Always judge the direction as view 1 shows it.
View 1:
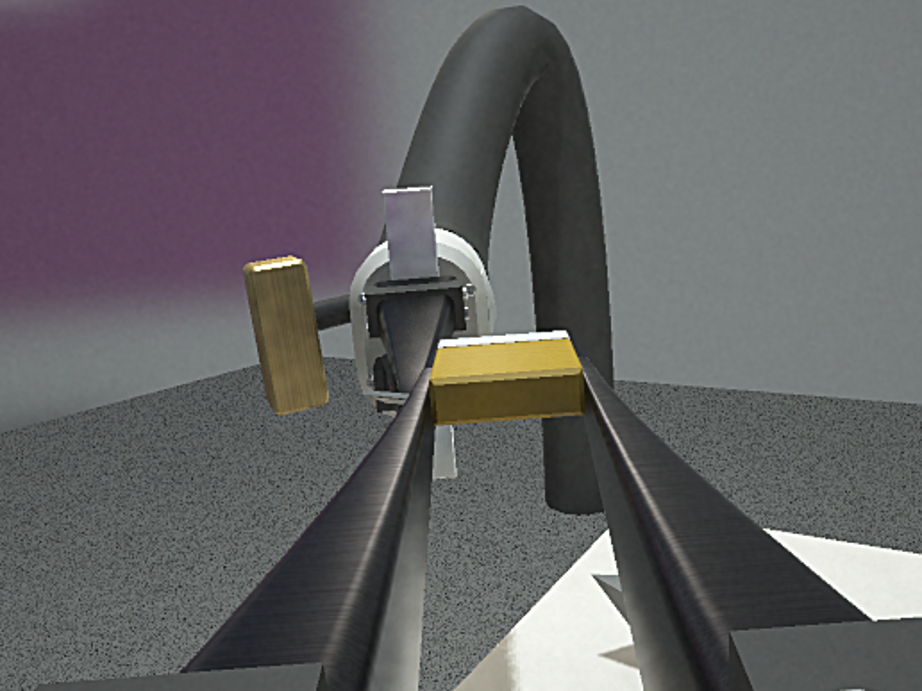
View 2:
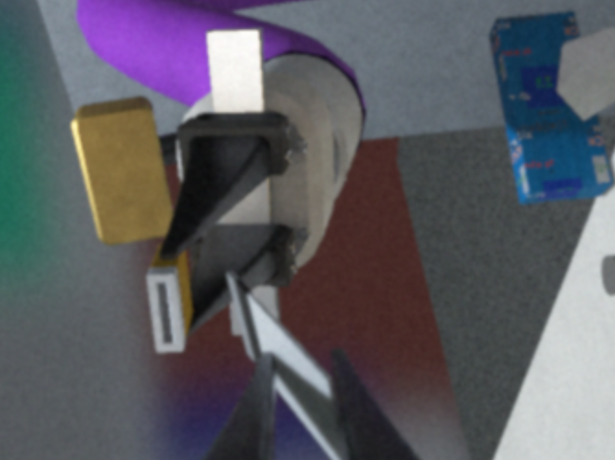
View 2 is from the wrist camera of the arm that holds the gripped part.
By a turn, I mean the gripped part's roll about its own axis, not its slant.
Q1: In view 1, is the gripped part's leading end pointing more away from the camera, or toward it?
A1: toward
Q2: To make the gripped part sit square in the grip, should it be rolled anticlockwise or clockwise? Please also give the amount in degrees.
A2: 9 degrees anticlockwise
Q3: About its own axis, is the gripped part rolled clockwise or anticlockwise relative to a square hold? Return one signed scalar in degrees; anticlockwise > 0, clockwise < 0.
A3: -9
